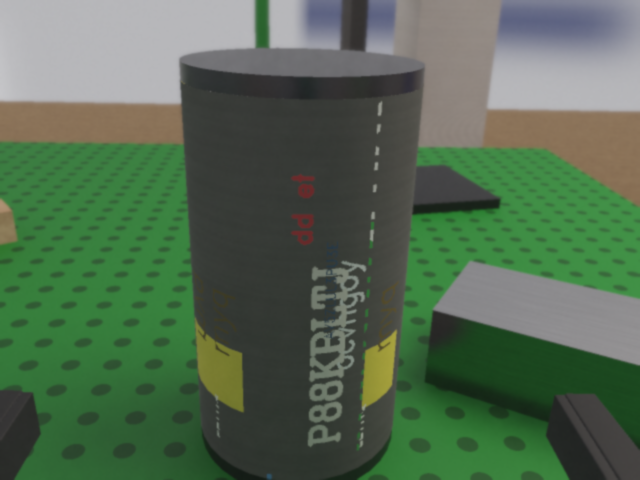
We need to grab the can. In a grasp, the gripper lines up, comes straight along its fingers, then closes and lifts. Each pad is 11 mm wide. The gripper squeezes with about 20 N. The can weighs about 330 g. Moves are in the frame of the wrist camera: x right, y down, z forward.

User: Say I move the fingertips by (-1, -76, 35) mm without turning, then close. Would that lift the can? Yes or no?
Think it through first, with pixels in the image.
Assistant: Open fingertips: (96, 78) and (493, 88)
Their height above the table: 117 mm
Way in: clear.
The fingers overlap it by 23 mm from their tips.
Width at the pads: 61 mm
Once gripped, the pads press on it about 20° from head-on.
Weight: about 330 g
Center of mass: (299, 263)
The pads can hold that.
Answer: Yes

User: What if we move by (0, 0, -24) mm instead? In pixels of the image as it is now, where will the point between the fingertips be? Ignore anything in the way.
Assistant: (291, 455)

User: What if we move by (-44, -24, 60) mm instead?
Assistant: (158, 275)
